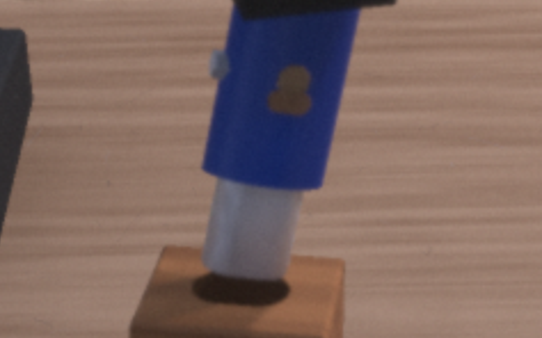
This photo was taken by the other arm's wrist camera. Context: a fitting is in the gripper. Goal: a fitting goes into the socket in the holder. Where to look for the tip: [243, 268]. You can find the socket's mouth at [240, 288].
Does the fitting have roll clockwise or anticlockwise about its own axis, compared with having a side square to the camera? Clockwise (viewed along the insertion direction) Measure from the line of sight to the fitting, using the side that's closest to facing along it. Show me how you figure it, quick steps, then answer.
Across its tip, its midline runs from [201, 264] to [284, 273]
Square to the camera, that would run from [201, 260] to [285, 277]
So it's rolled about 17° anticlockwise
Answer: anticlockwise

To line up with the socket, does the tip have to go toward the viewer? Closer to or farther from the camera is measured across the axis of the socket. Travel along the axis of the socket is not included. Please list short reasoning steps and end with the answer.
Tip at [243, 268], socket at [240, 288]
Gap along the axis ≈ 1.0 mm
Pushed straight in, it lands at [243, 279]
Its miss has a component of 8.5 px away from the viewer
Scale that way ≈ 6.61 px/mm
Offset = 8.5 / 6.61 = 1.3 mm
Answer: yes

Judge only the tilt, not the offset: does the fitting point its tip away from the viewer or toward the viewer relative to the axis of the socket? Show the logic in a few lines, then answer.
If it were straight, the fitting would be seen about 59° from end-on
It's seen about 71° from end-on
Its tail end leans 71 - 59 = 12° away from the viewer, so its tip points toward the viewer
Answer: toward

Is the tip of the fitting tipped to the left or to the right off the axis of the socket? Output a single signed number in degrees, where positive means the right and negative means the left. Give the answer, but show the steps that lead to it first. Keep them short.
Tip at [243, 268]
10 mm back along its center line: [268, 148]
If it were straight, that would be at [241, 155]
The difference has a component of 26.5 px to the right
At about 13.1 px/mm, that's 26.5 / 13.1 = 2.0 mm
Its tail end leans asin(2.0 / 10) = 12° that way, so its tip points to the left
Answer: -12

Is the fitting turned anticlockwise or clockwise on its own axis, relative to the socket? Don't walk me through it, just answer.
anticlockwise

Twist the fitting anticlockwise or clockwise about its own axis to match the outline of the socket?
clockwise

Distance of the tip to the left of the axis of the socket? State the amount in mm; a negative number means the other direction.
-0.2

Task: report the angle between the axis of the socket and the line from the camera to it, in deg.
58

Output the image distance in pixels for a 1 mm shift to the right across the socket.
12.8

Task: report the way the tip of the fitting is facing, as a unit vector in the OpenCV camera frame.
[-0.19, 0.94, 0.29]

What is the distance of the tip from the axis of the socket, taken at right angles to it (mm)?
1.3
